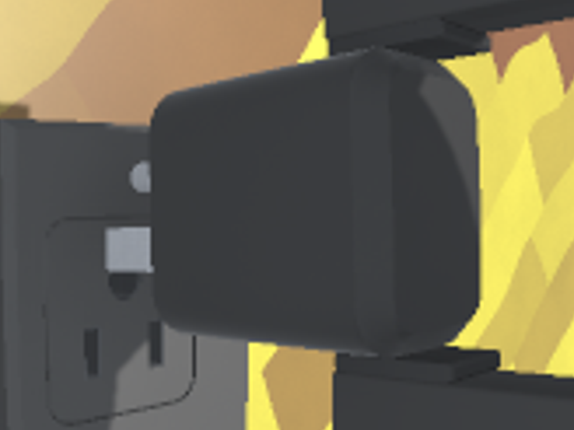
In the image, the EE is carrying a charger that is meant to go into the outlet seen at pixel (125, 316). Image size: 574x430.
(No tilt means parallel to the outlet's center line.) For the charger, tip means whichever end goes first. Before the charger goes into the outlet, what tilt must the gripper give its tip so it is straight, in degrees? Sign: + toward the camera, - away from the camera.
+2°
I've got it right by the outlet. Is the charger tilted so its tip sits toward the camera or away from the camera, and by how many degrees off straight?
Tip away from the camera, 2°
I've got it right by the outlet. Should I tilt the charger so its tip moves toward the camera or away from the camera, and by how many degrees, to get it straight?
Tip toward the camera, 2°
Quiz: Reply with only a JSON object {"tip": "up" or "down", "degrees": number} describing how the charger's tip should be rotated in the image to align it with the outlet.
{"tip": "up", "degrees": 3}
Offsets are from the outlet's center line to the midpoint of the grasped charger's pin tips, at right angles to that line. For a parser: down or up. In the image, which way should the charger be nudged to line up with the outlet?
down
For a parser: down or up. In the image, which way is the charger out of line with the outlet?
up
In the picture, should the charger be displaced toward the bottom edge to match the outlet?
Yes
